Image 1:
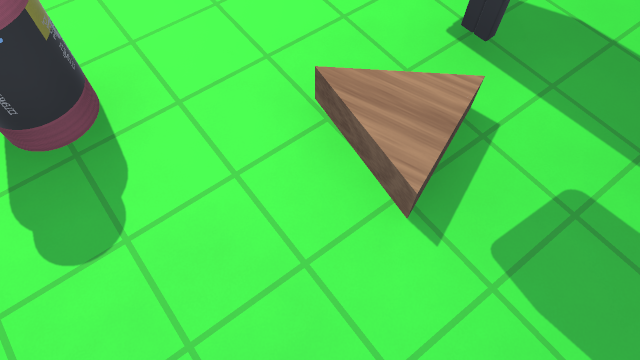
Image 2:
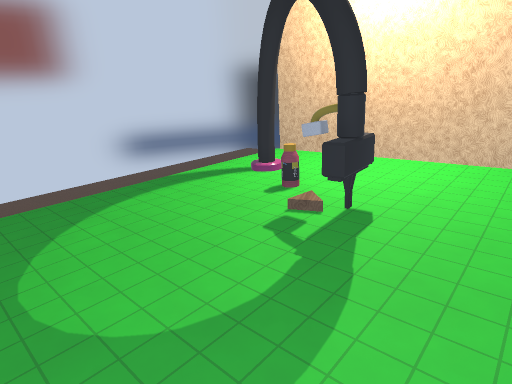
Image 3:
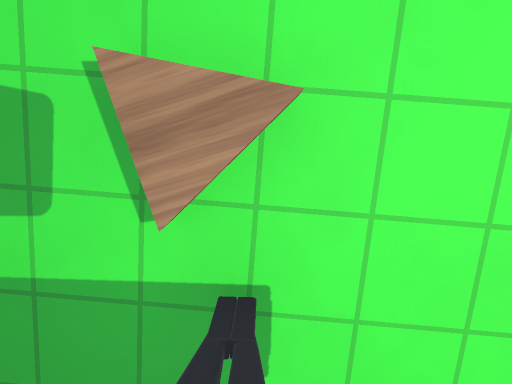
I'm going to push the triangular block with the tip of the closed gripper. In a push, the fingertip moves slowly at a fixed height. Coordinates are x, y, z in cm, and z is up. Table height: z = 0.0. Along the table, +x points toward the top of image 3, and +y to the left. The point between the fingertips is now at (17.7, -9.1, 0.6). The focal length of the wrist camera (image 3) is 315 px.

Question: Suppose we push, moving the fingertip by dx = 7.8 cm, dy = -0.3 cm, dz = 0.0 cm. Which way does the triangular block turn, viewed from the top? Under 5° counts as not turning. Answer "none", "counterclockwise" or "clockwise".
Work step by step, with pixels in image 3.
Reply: The push goes from (237, 304) to (243, 110).
In image 3, it goes mostly up.
The center of mass is at (191, 126).
The push's line passes right of the center of mass.
Pushing up, right of the center of mass, turns it counterclockwise.
Answer: counterclockwise

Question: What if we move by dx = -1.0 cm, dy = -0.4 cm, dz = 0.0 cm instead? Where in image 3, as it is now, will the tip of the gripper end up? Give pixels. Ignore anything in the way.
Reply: (247, 326)
